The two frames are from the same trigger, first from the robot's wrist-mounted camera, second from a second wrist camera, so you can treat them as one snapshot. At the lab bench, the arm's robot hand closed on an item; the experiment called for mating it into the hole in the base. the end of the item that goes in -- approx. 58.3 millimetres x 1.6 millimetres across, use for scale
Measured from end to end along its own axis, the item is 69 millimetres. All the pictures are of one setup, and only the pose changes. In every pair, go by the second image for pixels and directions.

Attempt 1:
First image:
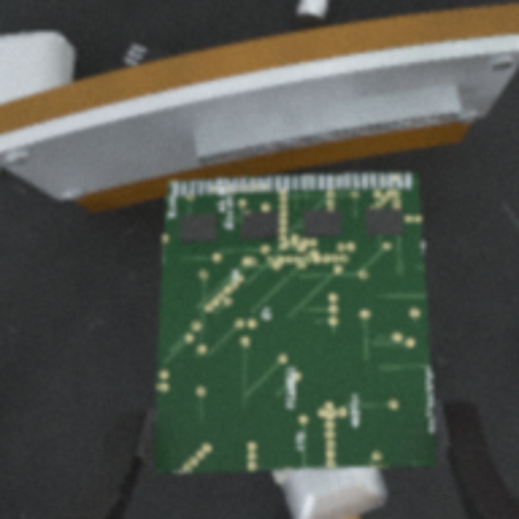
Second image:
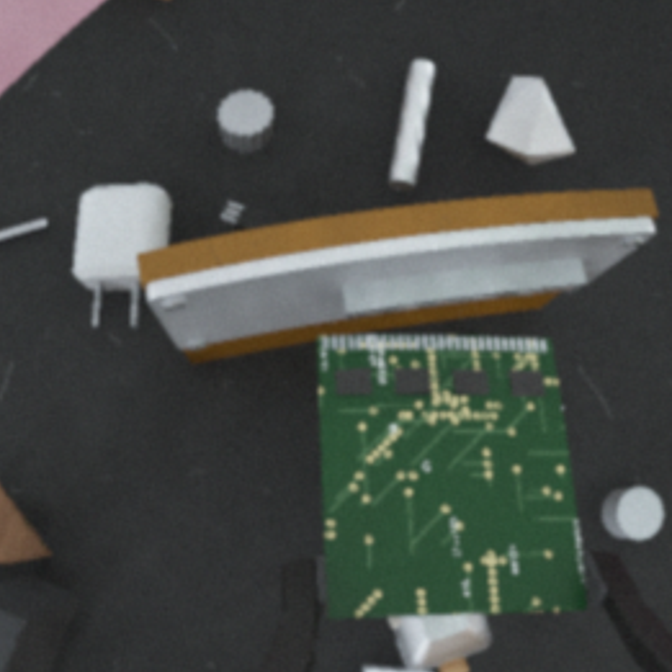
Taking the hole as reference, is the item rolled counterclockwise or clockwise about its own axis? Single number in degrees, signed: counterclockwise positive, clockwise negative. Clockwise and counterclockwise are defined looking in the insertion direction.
0
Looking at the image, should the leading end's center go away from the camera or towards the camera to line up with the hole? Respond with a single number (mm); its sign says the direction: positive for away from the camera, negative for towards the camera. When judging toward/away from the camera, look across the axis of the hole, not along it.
+4.6
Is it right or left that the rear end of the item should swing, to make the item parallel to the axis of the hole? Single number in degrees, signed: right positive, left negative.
+4
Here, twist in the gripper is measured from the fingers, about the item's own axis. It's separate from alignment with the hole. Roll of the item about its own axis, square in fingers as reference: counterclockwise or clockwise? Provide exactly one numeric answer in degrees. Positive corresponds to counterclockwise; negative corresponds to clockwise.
0

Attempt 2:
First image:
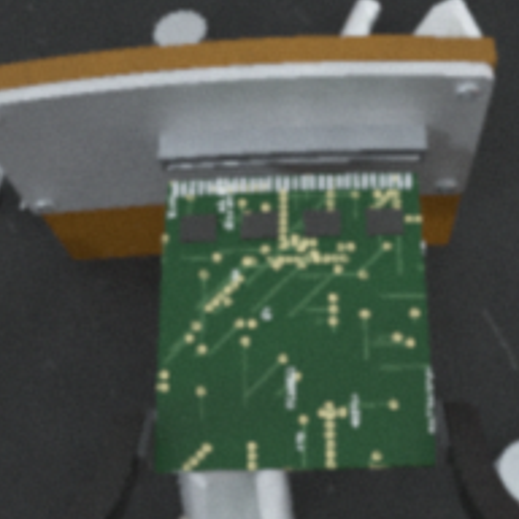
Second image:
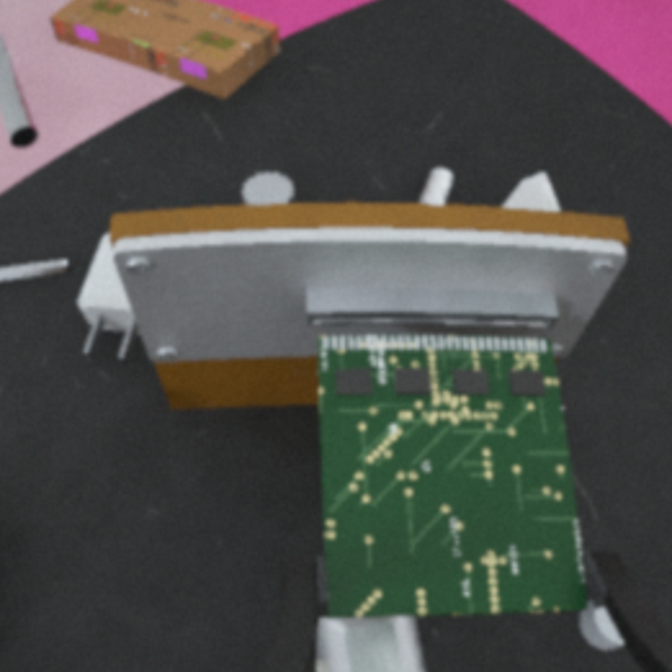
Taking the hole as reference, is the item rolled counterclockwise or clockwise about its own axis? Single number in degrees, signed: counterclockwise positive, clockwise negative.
0
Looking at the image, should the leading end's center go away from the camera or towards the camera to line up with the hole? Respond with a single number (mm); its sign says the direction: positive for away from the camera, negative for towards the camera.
0.0
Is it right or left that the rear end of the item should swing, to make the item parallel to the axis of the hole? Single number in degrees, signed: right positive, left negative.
0
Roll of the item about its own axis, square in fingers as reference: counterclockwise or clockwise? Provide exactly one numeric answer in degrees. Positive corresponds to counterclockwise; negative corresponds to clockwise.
0

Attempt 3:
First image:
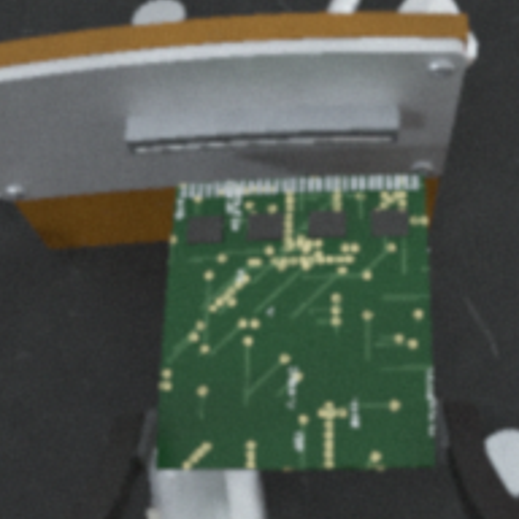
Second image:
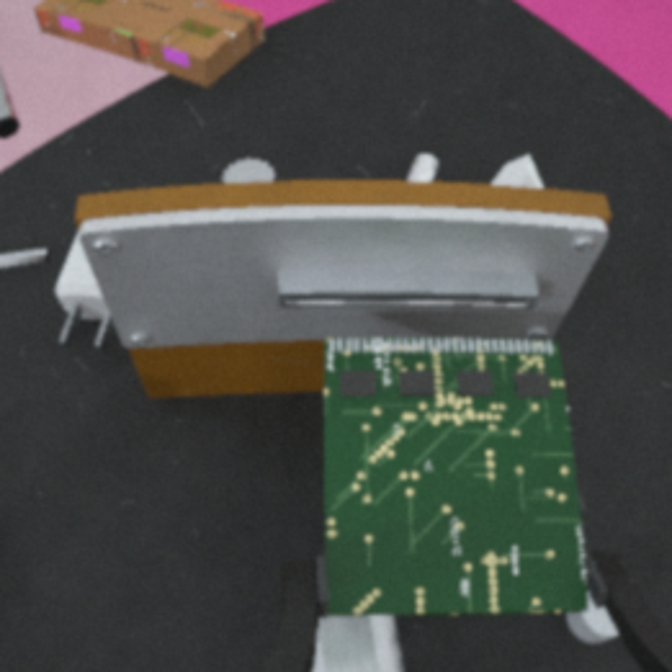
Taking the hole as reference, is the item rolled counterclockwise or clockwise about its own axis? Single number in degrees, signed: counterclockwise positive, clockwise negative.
+3
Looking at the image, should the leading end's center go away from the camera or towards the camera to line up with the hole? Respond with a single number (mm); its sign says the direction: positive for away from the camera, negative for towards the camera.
-8.8
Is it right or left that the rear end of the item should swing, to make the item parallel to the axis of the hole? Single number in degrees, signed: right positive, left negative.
+1
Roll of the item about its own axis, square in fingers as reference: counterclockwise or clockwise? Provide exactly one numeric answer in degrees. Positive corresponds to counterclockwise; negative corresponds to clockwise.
+3

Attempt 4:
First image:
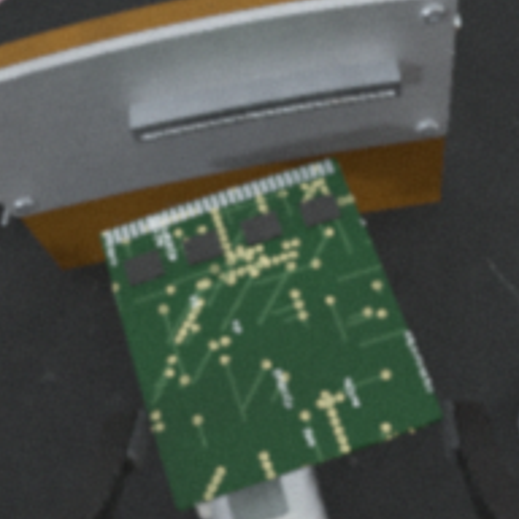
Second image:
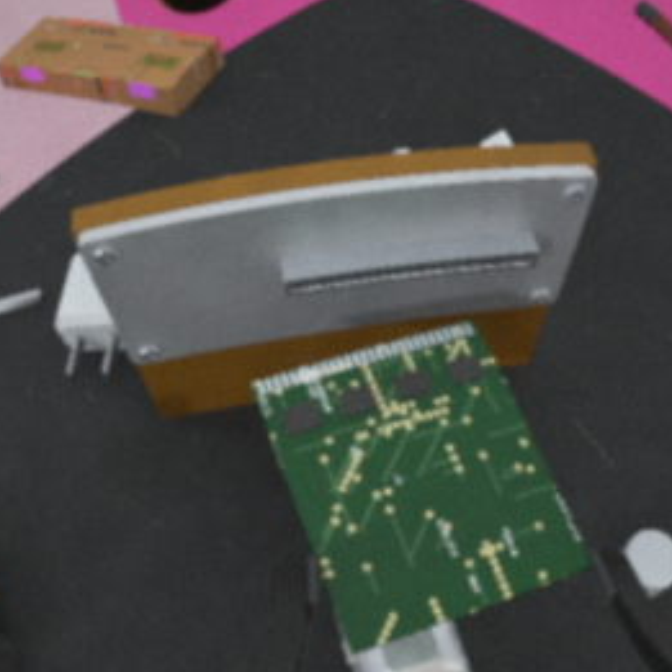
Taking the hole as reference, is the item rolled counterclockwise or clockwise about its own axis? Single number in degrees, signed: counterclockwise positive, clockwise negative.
-3
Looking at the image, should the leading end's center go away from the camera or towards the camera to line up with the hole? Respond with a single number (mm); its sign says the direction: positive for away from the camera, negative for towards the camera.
-8.9
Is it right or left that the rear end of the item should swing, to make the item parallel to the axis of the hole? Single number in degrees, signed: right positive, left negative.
-10
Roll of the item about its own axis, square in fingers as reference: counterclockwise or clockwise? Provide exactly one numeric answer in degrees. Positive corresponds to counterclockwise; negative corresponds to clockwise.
0

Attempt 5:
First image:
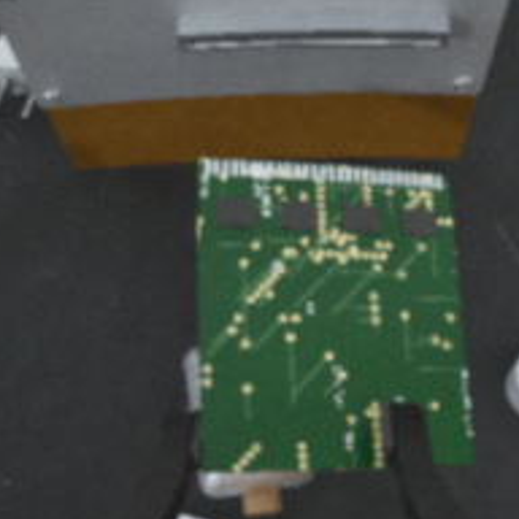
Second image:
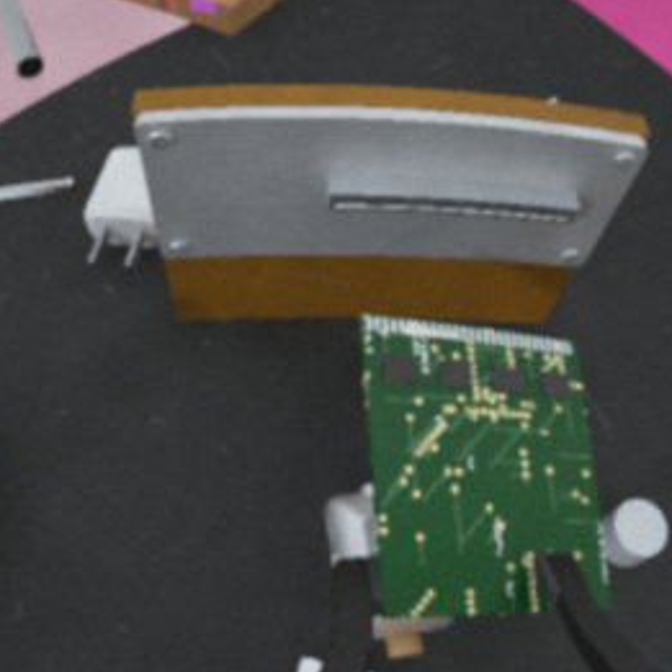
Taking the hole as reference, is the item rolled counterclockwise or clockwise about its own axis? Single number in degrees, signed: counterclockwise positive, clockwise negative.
-14
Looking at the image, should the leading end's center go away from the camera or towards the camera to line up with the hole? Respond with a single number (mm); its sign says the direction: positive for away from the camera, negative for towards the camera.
-11.1
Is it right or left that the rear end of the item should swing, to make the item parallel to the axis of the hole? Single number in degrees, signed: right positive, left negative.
0
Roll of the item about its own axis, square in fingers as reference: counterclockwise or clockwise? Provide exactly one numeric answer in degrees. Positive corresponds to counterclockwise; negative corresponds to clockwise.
-15

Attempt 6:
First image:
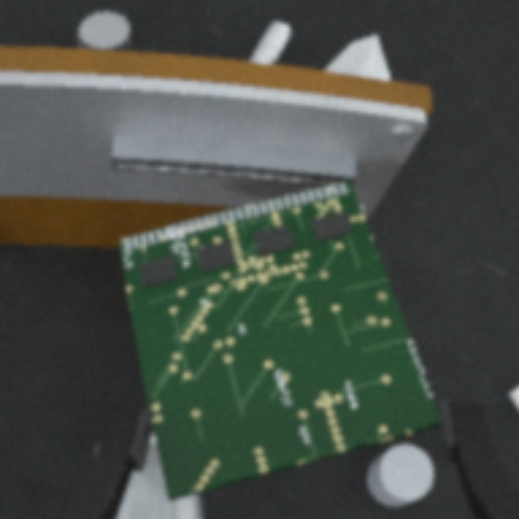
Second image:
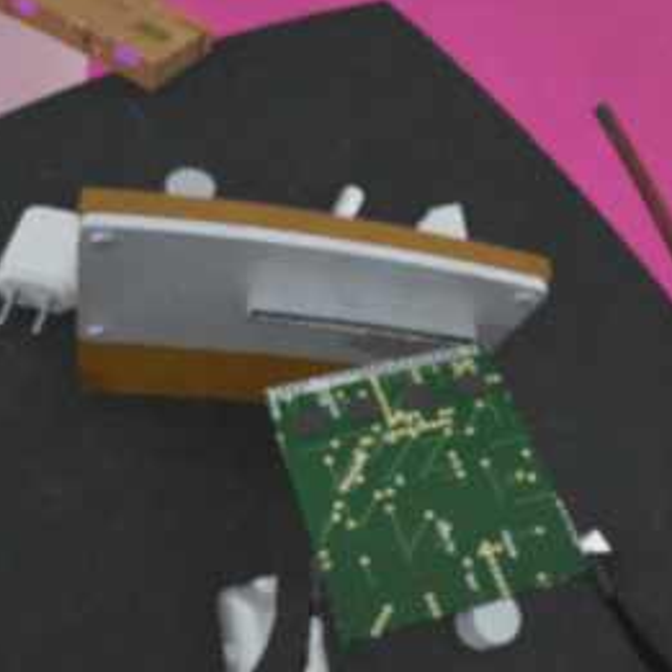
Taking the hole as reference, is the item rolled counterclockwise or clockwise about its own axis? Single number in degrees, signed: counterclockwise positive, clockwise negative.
+15
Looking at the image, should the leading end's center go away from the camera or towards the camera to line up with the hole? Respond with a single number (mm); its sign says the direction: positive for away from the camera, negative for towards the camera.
+4.2
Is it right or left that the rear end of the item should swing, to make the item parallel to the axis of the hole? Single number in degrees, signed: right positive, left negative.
-15
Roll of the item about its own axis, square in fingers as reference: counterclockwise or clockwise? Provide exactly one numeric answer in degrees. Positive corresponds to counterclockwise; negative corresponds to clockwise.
+1
